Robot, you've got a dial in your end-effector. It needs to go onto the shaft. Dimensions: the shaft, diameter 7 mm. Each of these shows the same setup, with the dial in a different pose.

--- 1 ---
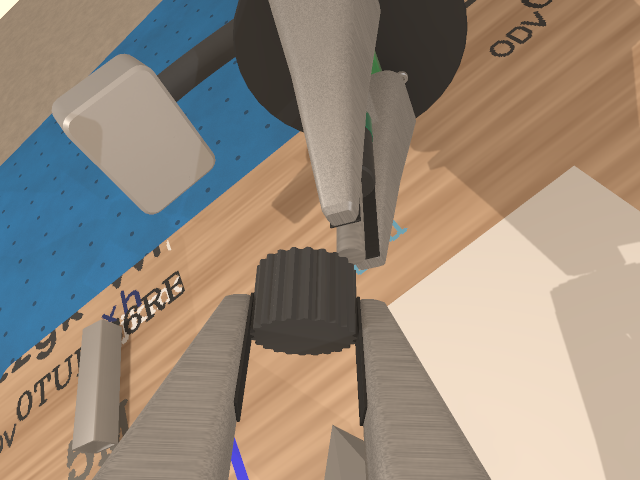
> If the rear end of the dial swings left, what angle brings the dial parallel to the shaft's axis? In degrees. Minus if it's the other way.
0

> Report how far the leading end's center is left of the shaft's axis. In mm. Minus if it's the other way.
11

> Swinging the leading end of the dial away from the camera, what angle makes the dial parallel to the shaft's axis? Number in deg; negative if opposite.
6
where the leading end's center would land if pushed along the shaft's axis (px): (307, 254)

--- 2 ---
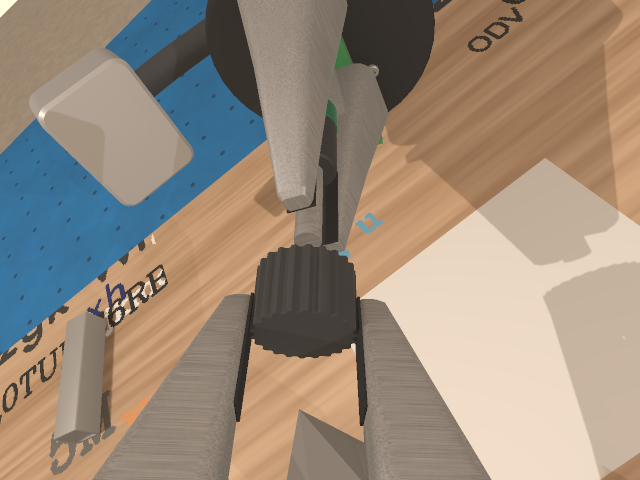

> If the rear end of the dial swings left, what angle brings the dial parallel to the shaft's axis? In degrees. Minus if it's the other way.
0

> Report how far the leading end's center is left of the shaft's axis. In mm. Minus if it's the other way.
0

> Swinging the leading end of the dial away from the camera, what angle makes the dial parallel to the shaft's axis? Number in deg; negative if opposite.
0
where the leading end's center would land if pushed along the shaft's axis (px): (307, 241)

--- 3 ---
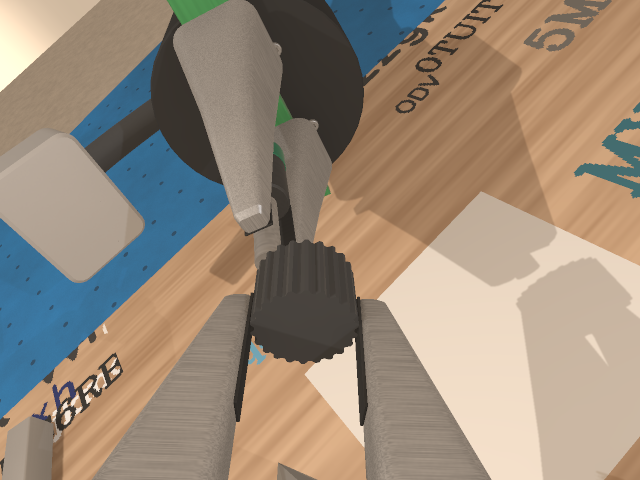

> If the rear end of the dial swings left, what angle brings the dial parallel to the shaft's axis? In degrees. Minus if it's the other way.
-6

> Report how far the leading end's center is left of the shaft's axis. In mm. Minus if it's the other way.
-8

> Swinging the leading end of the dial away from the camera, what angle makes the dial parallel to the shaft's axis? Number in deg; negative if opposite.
-3
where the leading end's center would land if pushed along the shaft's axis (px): (302, 259)

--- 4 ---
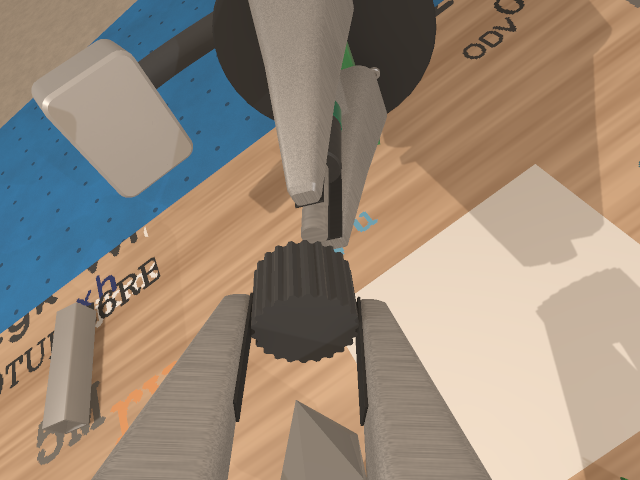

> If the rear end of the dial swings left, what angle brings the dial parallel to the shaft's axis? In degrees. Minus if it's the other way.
4

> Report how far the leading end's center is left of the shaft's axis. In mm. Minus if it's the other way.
2

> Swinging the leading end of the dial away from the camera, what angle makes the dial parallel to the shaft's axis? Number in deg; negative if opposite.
-12
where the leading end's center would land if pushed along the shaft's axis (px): (304, 233)

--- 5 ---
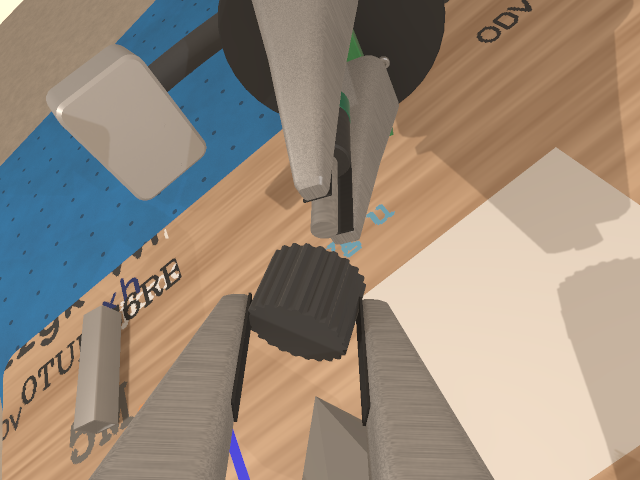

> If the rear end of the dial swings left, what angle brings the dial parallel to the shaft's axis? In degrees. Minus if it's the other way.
-17

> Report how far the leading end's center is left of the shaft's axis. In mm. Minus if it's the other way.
1

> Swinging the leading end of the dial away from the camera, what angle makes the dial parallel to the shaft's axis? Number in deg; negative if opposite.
0
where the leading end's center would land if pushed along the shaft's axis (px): (319, 229)

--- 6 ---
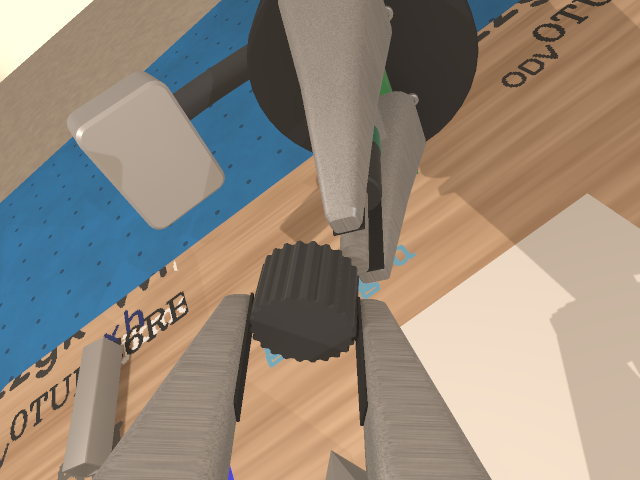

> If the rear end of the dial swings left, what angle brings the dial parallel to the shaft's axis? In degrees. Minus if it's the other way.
-2

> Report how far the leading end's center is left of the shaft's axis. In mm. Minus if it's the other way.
10

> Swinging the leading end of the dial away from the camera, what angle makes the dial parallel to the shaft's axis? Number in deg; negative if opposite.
-5
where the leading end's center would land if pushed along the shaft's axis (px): (310, 271)

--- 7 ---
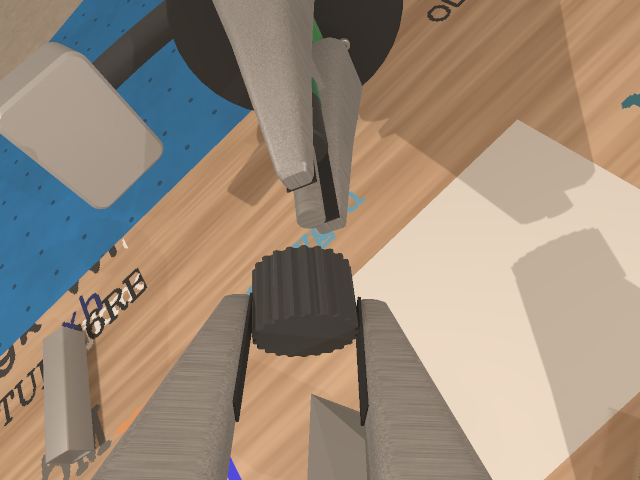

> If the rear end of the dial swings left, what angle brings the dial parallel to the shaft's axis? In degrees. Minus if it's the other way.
-2

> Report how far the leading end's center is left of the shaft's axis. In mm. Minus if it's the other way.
4

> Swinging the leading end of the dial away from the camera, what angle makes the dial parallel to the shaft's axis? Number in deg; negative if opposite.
2
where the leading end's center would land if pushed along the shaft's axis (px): (297, 234)

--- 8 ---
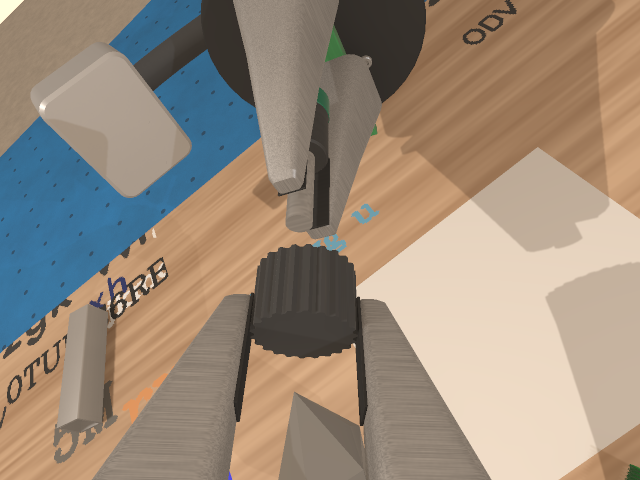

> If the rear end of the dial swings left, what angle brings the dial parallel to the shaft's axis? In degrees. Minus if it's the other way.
0

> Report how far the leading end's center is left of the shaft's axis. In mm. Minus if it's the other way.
-2

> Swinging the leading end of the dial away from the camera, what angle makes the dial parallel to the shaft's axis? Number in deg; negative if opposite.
0
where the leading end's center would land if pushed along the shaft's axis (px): (308, 224)
